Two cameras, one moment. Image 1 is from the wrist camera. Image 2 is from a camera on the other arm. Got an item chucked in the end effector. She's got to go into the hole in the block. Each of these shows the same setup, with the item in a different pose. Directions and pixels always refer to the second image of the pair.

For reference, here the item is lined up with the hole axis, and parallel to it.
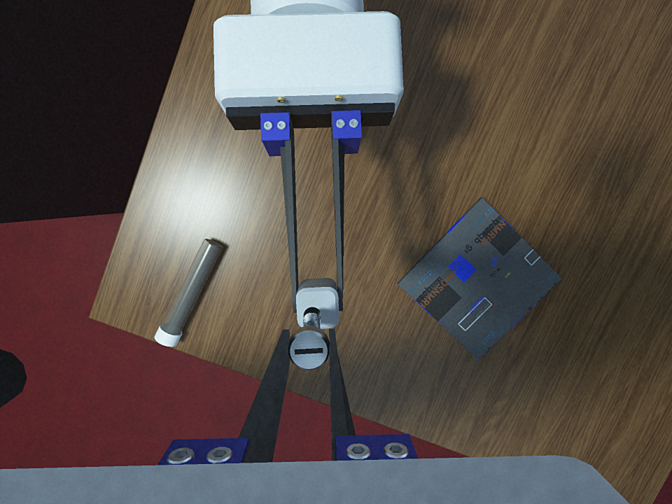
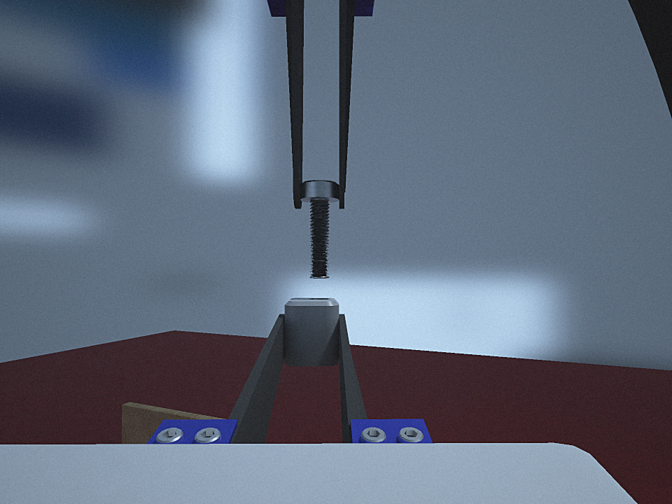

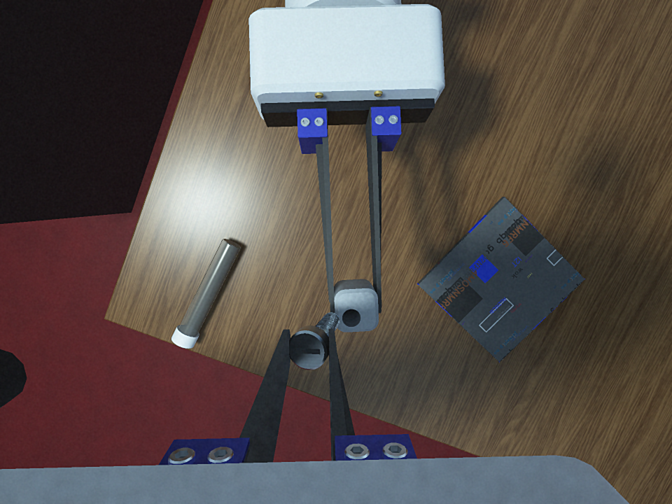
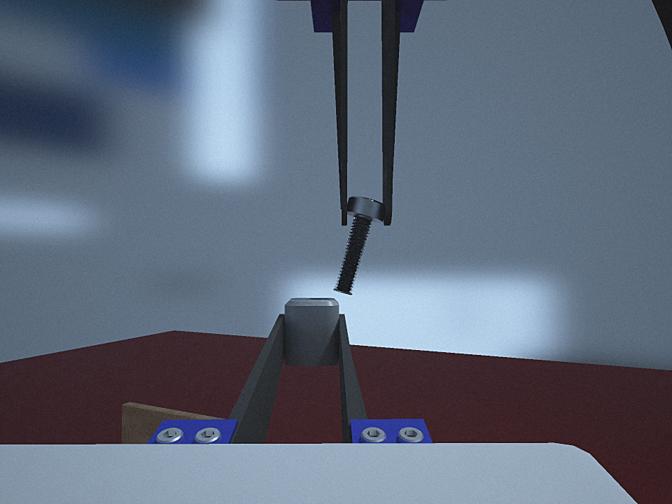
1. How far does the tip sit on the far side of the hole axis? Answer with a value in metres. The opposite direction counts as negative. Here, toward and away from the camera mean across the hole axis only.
0.0001

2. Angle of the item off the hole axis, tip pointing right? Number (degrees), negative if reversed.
-16

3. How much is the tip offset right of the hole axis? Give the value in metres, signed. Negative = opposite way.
0.0112

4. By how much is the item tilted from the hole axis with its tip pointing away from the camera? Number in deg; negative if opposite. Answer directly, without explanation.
0

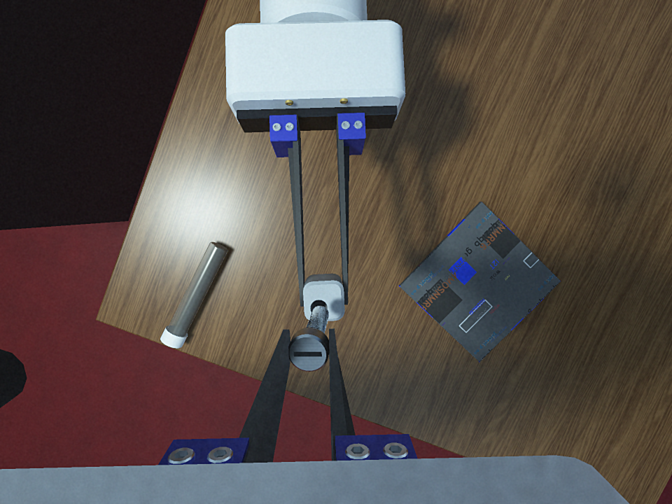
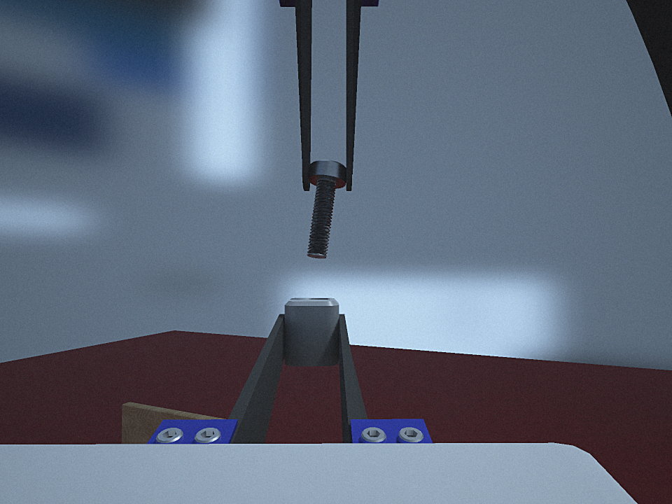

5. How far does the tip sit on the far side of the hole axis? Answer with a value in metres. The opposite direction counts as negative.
-0.0019

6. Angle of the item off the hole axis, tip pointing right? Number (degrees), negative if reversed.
-7

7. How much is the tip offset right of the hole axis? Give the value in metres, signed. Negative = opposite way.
-0.0014

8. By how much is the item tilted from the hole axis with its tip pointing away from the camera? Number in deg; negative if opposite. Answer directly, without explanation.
-8

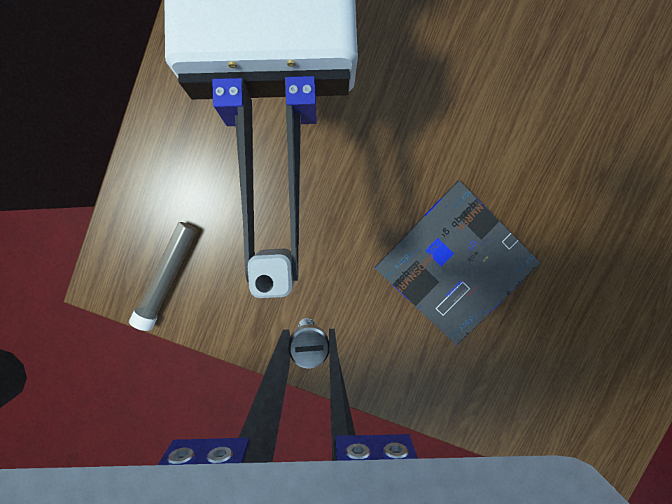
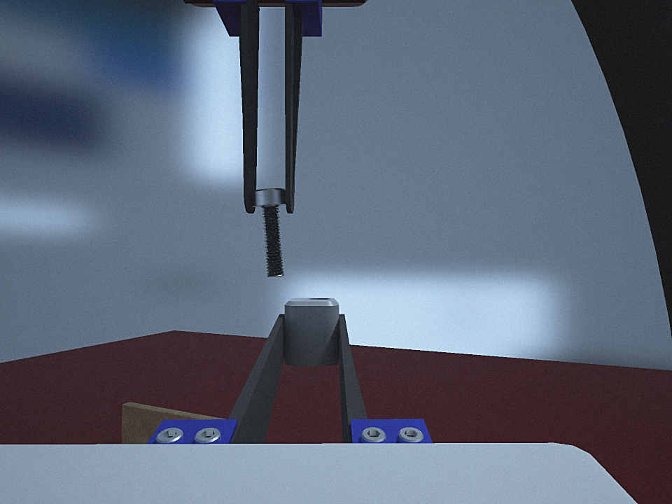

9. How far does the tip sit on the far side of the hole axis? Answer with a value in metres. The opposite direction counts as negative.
0.0253

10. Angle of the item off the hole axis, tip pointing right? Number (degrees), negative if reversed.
5

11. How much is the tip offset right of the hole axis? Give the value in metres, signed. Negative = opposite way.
-0.0221

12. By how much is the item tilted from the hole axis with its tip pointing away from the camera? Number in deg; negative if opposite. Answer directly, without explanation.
5
